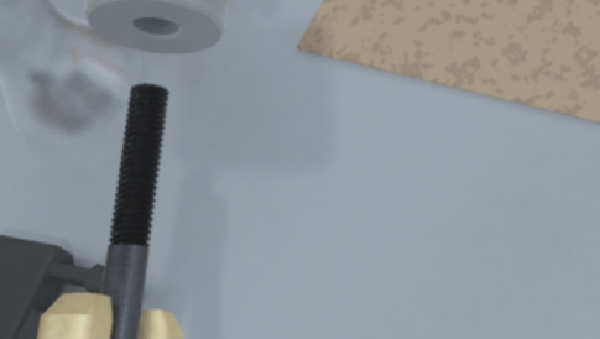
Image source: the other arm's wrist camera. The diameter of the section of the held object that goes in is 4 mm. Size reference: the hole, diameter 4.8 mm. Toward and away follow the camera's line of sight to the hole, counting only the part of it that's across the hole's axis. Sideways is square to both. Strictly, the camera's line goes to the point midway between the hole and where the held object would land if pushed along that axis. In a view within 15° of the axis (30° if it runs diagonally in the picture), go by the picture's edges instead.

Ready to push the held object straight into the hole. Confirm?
Yes. It's lined up and straight, so guide it straight in.
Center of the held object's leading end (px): (150, 89)
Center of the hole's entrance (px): (155, 28)
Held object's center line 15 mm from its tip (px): (131, 231)
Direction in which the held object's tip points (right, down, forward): [-0.02, -0.92, 0.39]
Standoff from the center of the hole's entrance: 7.1 mm
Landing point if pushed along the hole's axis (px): (158, 28)
